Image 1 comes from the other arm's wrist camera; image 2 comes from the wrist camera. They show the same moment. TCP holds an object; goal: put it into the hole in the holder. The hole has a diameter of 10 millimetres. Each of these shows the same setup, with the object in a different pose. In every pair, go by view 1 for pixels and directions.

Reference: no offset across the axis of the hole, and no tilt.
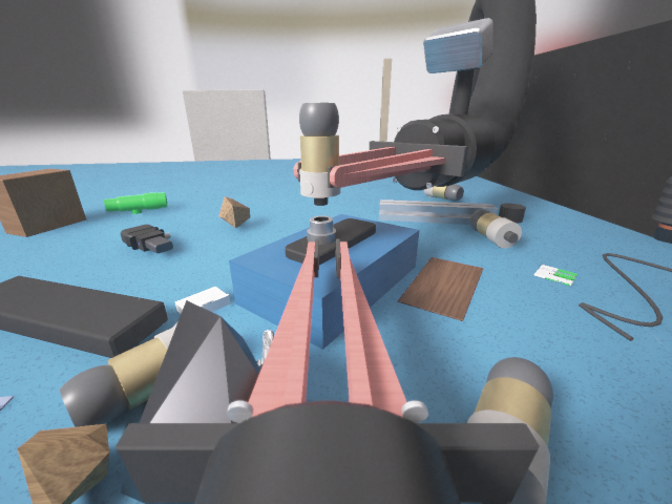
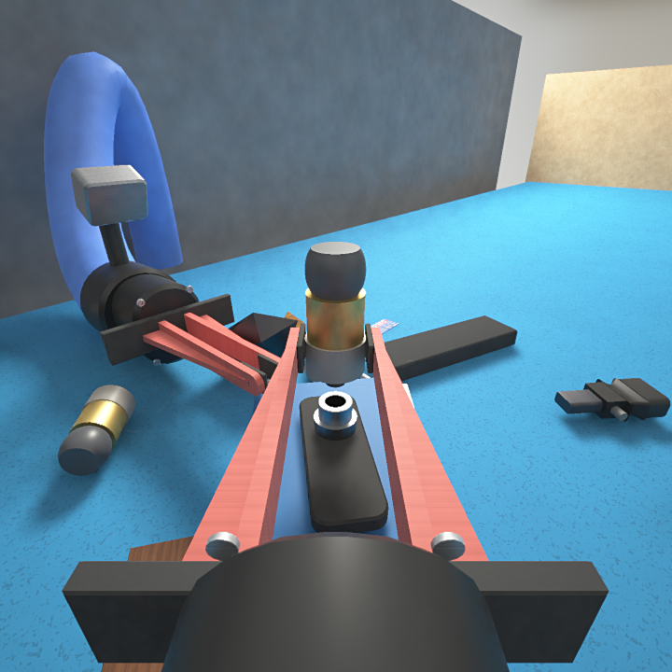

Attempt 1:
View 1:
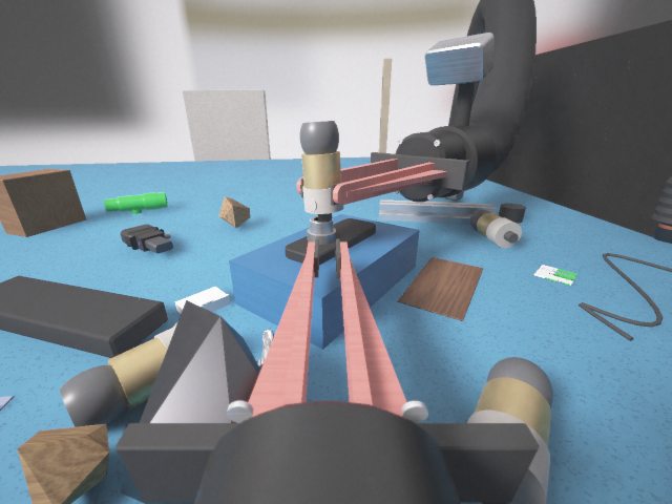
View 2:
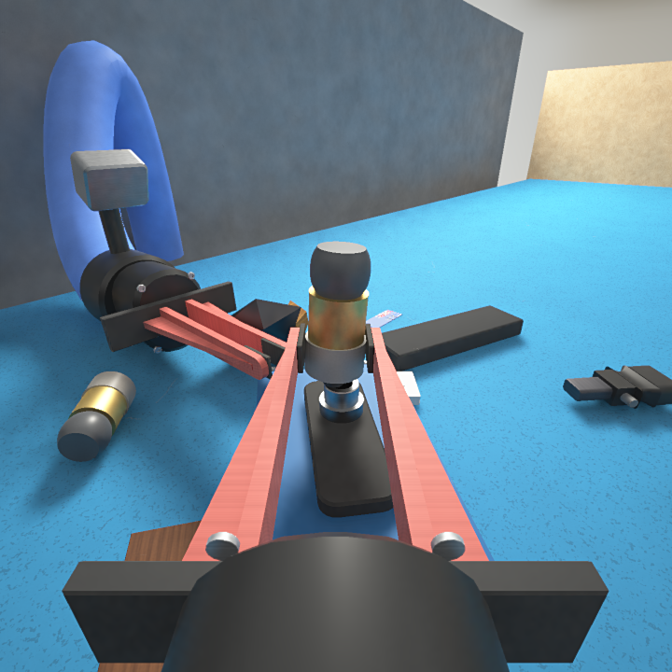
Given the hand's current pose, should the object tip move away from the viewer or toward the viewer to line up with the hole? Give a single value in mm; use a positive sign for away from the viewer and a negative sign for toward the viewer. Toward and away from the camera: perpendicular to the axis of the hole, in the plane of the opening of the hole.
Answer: 2.7
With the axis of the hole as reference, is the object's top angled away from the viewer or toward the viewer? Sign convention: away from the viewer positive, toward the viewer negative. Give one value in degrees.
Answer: 2
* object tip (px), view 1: x=325, y=219
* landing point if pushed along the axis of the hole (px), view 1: x=325, y=220
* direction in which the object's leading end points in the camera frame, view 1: [0.06, 0.93, 0.37]

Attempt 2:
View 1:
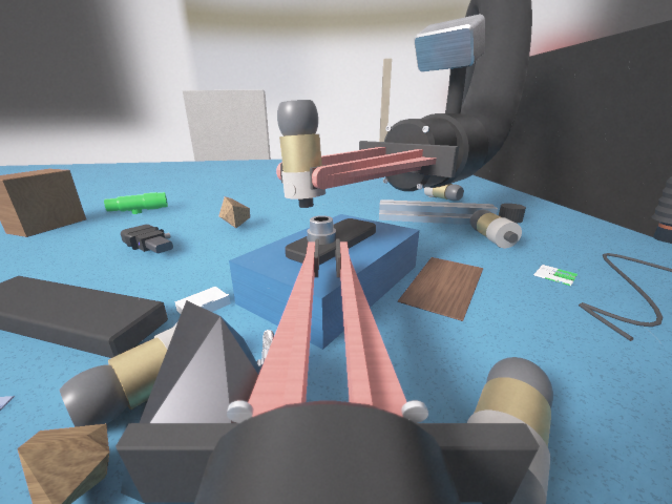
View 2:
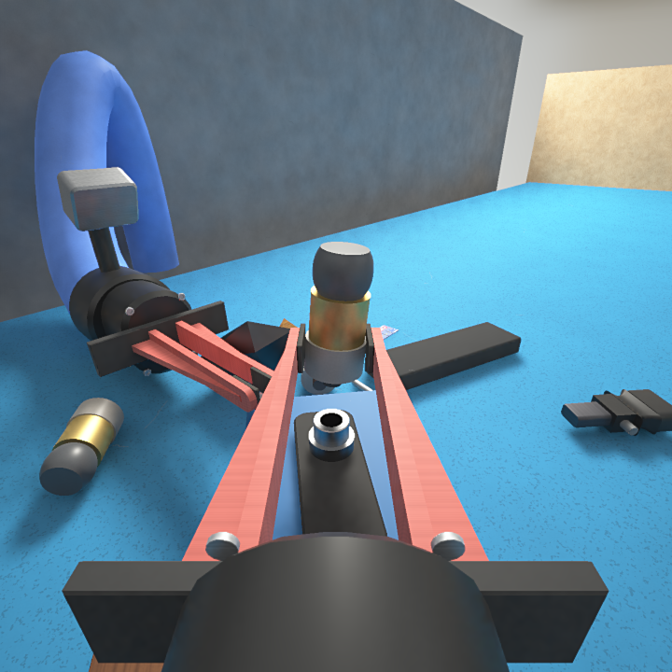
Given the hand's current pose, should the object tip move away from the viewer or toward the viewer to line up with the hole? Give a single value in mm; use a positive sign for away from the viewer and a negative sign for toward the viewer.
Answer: 8.0
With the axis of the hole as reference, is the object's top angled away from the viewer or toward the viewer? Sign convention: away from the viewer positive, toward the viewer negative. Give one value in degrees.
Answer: 4
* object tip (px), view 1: x=306, y=206
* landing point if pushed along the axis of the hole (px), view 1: x=307, y=223
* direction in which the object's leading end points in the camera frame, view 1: [0.07, 0.94, 0.34]
